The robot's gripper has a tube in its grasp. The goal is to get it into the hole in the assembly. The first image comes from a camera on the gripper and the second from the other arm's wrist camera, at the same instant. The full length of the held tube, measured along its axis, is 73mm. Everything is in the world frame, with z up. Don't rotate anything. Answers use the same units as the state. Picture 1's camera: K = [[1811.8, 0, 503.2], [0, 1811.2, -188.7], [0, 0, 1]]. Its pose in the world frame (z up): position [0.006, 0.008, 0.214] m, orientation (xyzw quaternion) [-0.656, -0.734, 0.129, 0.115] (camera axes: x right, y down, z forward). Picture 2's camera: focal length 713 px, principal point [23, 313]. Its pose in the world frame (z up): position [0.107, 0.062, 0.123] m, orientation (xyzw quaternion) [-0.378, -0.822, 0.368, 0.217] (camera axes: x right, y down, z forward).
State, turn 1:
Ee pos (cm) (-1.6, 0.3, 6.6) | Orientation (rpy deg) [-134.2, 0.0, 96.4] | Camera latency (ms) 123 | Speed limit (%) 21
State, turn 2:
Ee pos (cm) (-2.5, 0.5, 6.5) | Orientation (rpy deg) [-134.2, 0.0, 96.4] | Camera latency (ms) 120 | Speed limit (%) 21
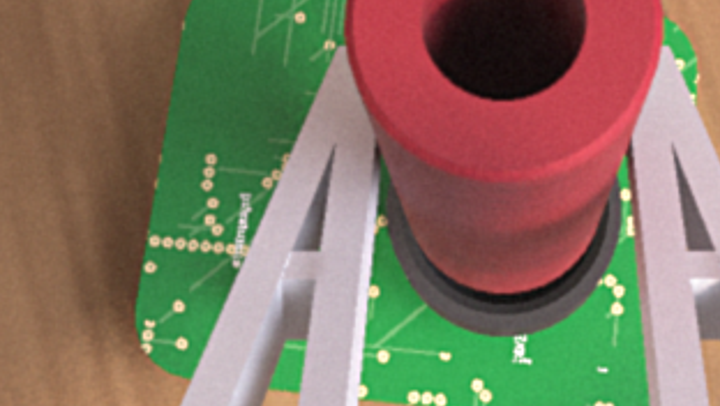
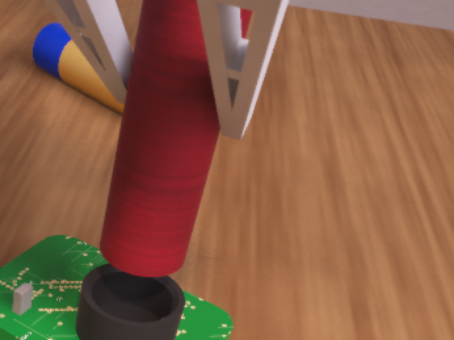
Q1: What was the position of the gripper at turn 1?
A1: (-1.6, 0.3, 6.6)
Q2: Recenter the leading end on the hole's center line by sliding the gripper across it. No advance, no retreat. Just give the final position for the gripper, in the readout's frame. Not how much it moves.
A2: (-2.5, 0.5, 6.5)
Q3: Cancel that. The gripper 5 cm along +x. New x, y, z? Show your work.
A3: Now at (-2.5, 0.5, 6.5)
Move by (5.0, 0.0, 0.0)
x: -2.5 + 5.0 = 2.5
y: 0.5 + 0.0 = 0.5
z: 6.5 + 0.0 = 6.5
Answer: (2.5, 0.5, 6.5)
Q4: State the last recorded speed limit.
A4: 21%
